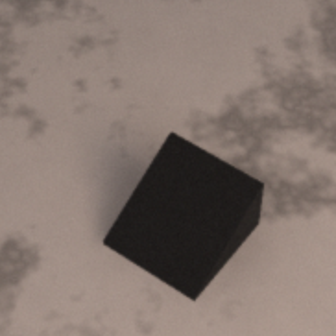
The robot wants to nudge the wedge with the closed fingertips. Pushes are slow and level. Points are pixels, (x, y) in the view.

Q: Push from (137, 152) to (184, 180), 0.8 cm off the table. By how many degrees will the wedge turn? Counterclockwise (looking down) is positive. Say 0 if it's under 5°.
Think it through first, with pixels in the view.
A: In the view, it goes mostly right.
The center of mass is at (191, 209). Projected to the push's height, it's at (191, 215).
The push's line passes above the center of mass.
Pushing right, above the center of mass, turns it clockwise.
Answer: -9
